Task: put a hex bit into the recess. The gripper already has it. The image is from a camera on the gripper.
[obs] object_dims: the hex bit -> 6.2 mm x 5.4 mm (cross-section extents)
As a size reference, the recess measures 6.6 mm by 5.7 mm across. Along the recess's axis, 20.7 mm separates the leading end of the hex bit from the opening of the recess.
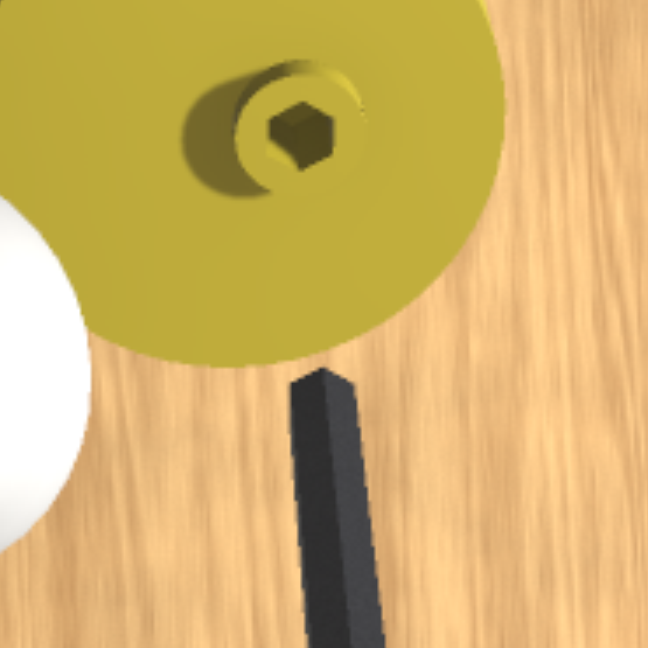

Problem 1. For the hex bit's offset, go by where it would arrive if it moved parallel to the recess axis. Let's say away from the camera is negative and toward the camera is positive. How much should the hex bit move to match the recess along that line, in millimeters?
+11 mm

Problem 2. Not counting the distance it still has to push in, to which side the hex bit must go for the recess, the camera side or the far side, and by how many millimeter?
To the camera side, 11 mm.

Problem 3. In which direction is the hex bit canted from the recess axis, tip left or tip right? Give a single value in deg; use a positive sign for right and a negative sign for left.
1

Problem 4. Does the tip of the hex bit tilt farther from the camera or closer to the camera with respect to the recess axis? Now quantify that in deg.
Farther, 6°

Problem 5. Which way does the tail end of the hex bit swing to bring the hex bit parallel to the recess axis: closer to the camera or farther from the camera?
Farther
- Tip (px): (321, 398)
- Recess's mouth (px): (300, 136)
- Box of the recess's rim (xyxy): [267, 102, 335, 170]
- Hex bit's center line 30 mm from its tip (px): (342, 610)
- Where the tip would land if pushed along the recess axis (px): (300, 256)
